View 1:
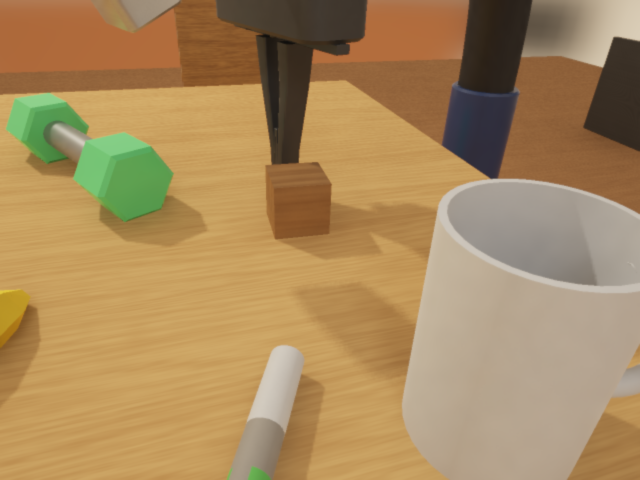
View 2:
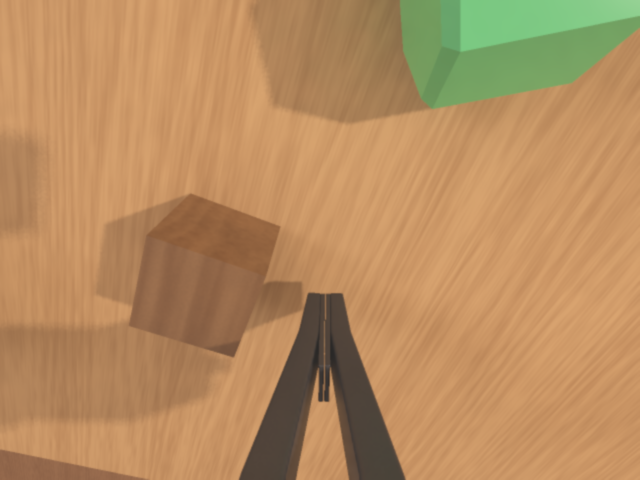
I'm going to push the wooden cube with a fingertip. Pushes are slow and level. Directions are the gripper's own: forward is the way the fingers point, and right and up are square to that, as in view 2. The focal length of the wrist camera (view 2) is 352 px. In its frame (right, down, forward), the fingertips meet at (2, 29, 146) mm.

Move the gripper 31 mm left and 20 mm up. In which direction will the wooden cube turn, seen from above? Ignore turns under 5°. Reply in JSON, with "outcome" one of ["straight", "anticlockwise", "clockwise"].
{"outcome": "anticlockwise"}

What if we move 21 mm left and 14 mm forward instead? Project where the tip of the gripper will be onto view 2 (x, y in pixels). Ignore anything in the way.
(278, 288)

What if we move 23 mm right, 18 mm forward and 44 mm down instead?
(368, 356)
